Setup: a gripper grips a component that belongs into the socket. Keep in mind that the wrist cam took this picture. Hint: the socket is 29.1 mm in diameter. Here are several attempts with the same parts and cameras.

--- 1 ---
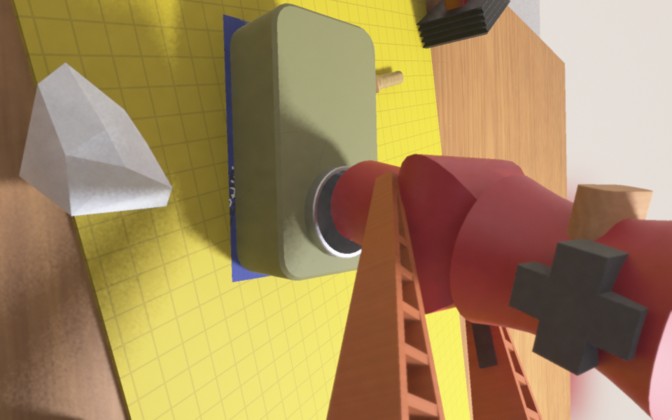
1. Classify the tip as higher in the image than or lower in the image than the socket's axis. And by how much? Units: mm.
Higher, 4.0 mm
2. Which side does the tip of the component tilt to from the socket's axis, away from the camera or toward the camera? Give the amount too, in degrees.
Away, 6°
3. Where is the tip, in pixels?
(362,200)
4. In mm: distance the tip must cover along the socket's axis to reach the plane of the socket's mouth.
4.3 mm

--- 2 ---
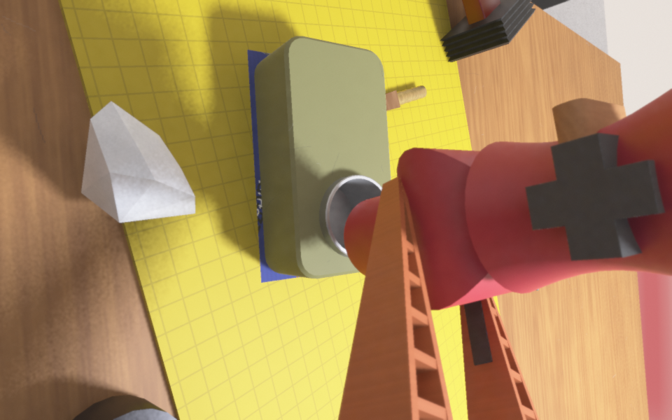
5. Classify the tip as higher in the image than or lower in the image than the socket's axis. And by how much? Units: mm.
Lower, 8.4 mm
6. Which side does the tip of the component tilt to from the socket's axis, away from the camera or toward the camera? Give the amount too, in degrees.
0°
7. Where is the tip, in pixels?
(374,239)
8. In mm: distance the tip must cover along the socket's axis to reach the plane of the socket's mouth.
13.6 mm

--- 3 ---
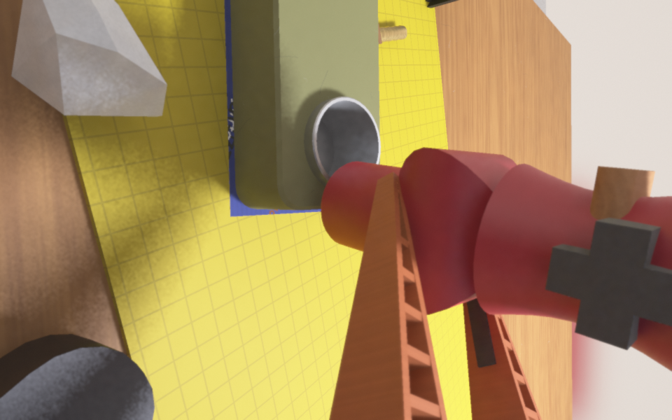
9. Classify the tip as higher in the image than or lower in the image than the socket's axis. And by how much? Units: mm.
Lower, 19.8 mm
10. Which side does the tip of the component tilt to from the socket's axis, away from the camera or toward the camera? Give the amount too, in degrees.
Toward, 3°
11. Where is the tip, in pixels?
(350,203)
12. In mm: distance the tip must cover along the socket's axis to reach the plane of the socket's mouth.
2.5 mm

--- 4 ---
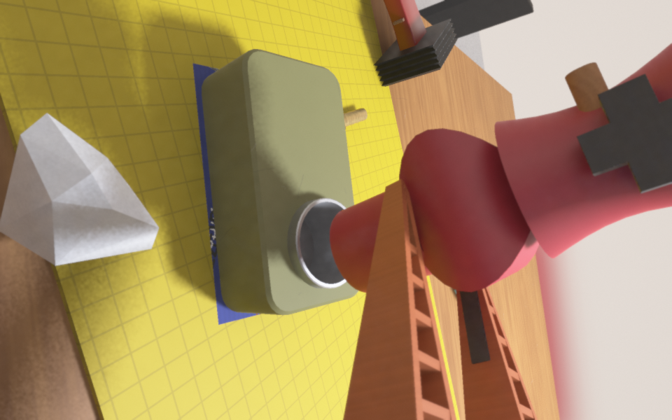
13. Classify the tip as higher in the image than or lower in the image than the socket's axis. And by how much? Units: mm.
Lower, 3.8 mm
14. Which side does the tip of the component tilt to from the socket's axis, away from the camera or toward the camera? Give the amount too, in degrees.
Toward, 10°
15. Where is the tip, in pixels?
(355,251)
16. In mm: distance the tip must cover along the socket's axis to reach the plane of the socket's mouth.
13.9 mm

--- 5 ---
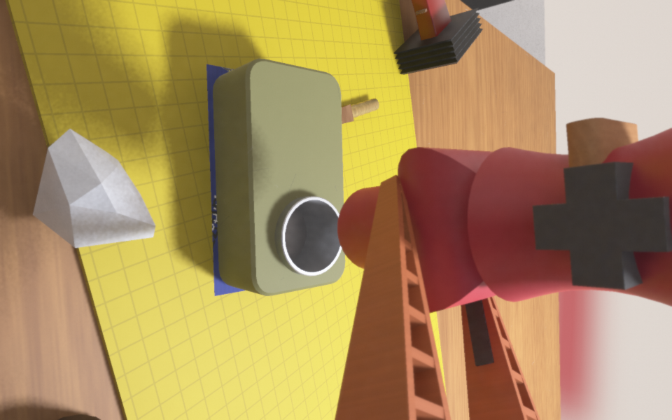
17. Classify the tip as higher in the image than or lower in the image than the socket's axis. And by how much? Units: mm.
Higher, 4.1 mm
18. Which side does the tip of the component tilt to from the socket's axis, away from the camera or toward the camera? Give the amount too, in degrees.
Away, 5°
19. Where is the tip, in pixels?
(368,228)
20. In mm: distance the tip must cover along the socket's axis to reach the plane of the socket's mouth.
30.6 mm

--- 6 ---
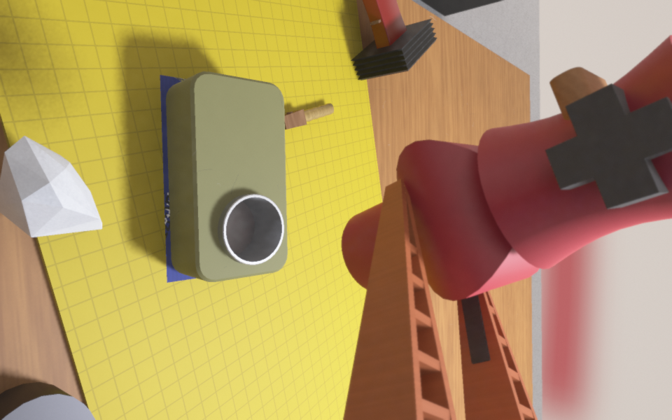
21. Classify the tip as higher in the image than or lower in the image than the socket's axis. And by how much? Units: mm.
Lower, 4.2 mm
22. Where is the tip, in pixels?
(371,253)
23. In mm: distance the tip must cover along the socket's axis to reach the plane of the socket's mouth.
67.7 mm

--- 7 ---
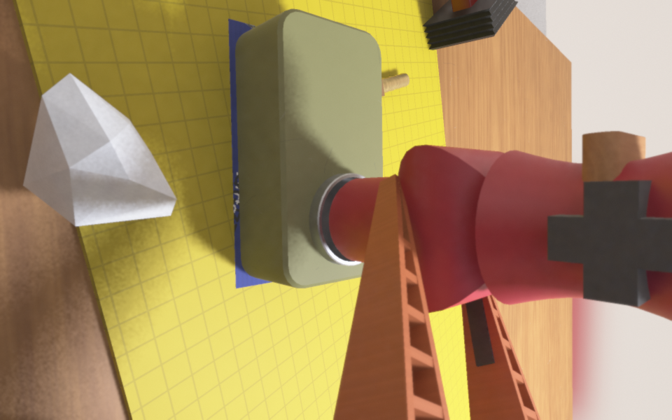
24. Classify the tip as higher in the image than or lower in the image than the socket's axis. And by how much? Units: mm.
0.0 mm
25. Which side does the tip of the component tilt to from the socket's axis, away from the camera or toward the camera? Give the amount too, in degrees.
0°
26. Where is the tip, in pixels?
(358,219)
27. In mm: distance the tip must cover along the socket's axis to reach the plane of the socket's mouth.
2.3 mm

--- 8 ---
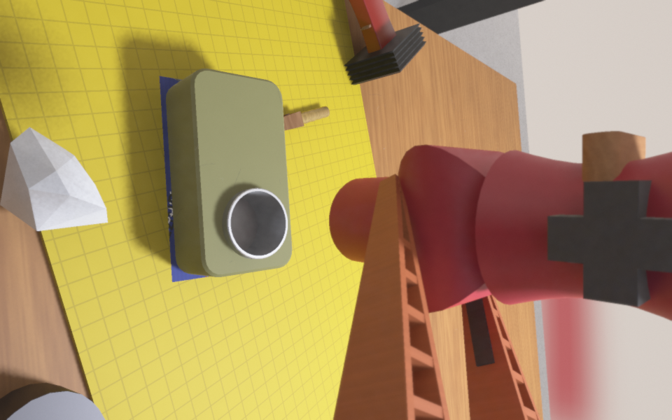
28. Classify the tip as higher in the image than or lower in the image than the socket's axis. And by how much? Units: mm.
Lower, 0.8 mm
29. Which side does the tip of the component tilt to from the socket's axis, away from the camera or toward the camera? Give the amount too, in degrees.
Away, 1°
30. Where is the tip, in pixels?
(358,219)
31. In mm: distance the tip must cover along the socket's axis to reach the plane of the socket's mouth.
63.7 mm
